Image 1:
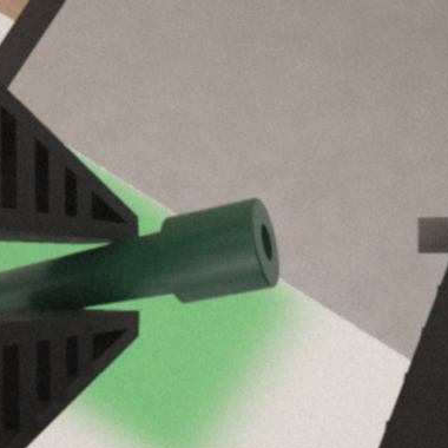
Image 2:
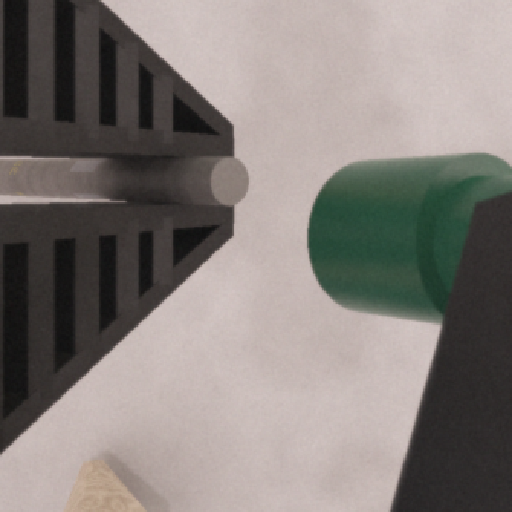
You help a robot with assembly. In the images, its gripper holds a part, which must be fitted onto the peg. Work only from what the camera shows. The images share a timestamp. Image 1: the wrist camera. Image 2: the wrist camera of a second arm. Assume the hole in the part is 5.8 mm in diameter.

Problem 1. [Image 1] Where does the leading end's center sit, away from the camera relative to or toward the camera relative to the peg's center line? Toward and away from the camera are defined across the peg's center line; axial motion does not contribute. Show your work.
Image 1: leading end at (266, 242), peg at (418, 235)
Image 2: leading end at (368, 236), peg at (230, 181)
Let g be the gap along the axis, d the offset away from image 1's camera, and s the offset downward in image 1
s ≈ 0.8 mm
In image 1 it looks 21.8 mm out along the axis: 1.0 g - 0.02 d = 21.8
In image 2 it looks 4.7 mm across the axis (down is positive): -0.98 d - 0.22 s = 4.7
Solving: g = 21.7 mm, d = -5.0 mm
So: Toward
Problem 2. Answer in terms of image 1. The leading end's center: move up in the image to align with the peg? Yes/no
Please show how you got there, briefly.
Leading end at (266, 242), peg at (418, 235)
Gap along the axis ≈ 21.7 mm
Pushed straight on, it lands at (417, 241)
Its miss has a component of 5.9 px down in the image
Scale that way ≈ 6.98 px/mm
Offset = 5.9 / 6.98 = 0.8 mm
So: Yes
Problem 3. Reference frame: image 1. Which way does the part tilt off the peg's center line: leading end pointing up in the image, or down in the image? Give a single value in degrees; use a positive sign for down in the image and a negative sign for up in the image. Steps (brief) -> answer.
Leading end at (266, 242)
30 mm back along its center line: (89, 278)
If it were straight, that would be at (86, 243)
The difference has a component of 34.6 px down in the image
At about 6.19 px/mm, that's 34.6 / 6.19 = 5.6 mm
Its rear end leans asin(5.6 / 30) = 11° that way, so its leading end points up in the image
So: -11
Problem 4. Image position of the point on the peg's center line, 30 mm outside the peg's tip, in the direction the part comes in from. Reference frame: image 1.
(224, 237)
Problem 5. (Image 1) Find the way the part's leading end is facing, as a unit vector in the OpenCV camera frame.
[0.95, -0.18, -0.27]
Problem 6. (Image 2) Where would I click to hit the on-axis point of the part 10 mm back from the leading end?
(443, 239)
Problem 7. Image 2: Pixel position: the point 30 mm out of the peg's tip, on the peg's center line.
(455, 185)
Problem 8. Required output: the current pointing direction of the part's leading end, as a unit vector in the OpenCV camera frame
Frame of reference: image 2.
[-0.64, 0.02, 0.77]
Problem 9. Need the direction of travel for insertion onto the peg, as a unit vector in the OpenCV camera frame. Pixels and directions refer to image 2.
[-0.77, -0.01, 0.64]
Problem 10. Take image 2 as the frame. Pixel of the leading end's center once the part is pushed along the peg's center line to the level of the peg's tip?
(215, 225)
